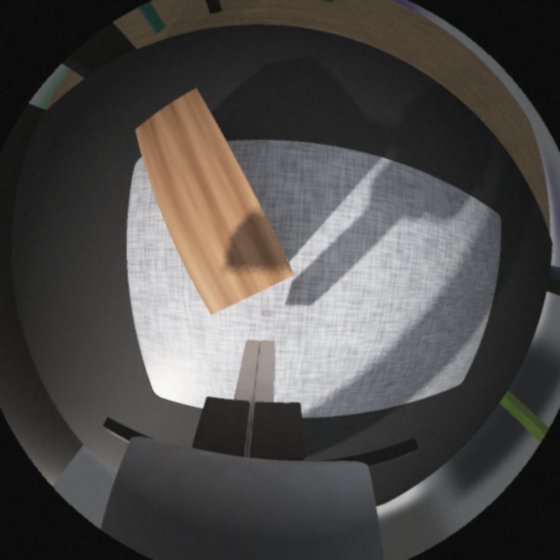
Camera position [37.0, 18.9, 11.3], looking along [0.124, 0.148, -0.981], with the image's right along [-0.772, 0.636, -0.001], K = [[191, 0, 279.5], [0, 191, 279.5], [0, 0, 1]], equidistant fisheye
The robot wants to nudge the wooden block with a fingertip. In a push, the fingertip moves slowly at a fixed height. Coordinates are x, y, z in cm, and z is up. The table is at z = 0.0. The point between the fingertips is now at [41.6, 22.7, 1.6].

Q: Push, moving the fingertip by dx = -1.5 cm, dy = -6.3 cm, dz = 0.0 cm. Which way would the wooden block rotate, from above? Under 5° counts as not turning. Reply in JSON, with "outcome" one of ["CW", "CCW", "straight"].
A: {"outcome": "CW"}

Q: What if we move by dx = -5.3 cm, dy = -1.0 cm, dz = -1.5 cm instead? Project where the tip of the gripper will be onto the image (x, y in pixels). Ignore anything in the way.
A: [318, 271]

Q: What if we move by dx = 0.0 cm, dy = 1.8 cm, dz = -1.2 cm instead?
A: [280, 355]

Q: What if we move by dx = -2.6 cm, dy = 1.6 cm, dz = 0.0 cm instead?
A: [313, 339]

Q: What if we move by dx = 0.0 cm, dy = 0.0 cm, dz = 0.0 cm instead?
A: [260, 346]

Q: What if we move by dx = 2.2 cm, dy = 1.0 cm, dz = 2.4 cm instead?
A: [238, 400]
